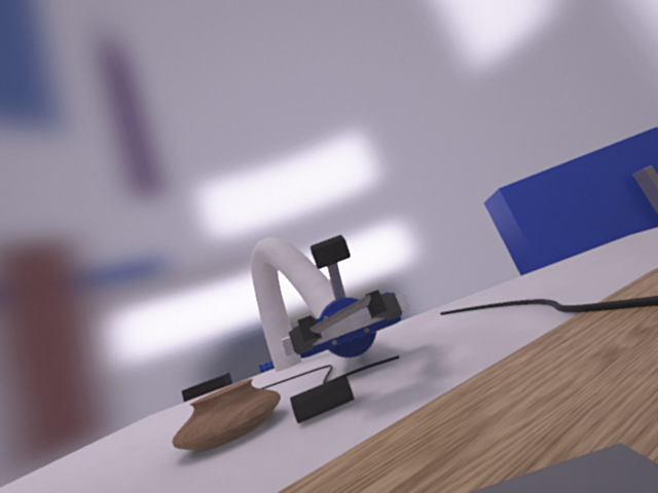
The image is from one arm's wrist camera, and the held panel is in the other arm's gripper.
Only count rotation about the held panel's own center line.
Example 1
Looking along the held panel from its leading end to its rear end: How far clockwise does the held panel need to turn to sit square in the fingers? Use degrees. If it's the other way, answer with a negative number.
9
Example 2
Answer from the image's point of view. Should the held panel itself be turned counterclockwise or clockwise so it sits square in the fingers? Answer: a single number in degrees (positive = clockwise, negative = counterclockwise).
9
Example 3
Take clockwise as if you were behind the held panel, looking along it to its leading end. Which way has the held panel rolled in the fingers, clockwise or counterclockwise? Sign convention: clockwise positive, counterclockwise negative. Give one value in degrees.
9
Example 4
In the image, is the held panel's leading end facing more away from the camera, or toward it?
toward
